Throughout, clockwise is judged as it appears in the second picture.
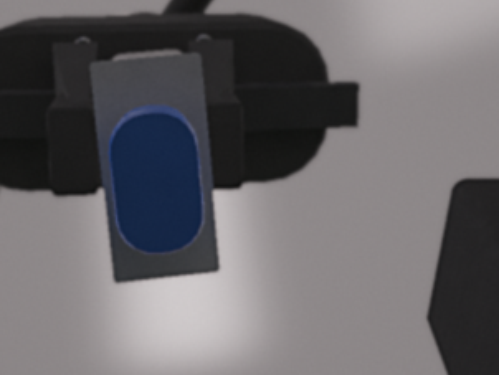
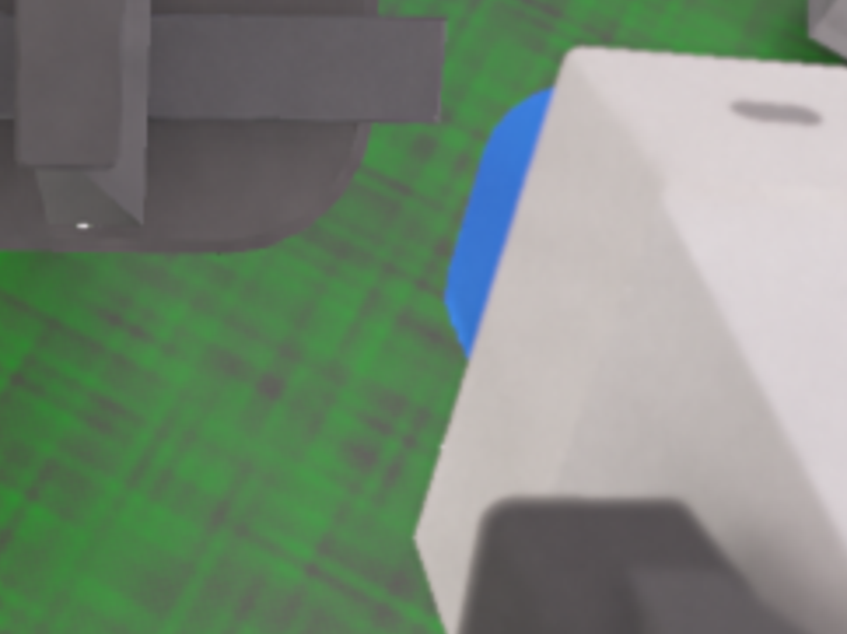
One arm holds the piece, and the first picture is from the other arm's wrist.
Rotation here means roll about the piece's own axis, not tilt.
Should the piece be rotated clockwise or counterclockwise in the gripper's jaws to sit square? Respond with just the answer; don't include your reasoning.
Counterclockwise
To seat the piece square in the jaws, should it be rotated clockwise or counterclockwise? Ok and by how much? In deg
Counterclockwise, 3.8°
